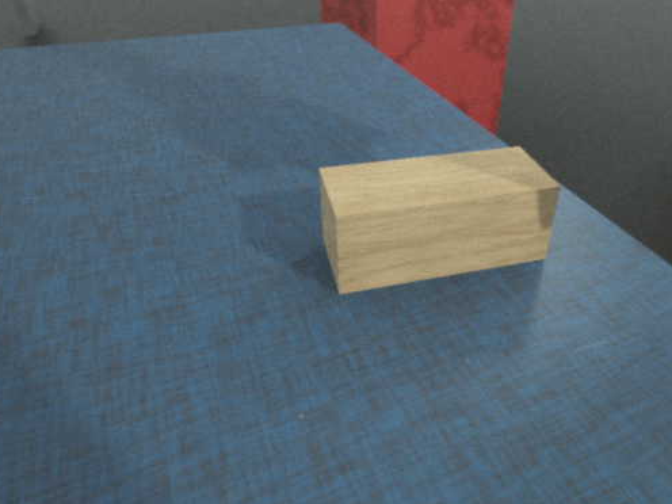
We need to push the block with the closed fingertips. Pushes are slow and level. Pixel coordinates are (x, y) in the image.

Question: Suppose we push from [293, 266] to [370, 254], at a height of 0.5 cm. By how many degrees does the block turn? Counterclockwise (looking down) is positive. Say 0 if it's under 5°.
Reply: 0

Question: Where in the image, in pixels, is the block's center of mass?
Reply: [436, 215]
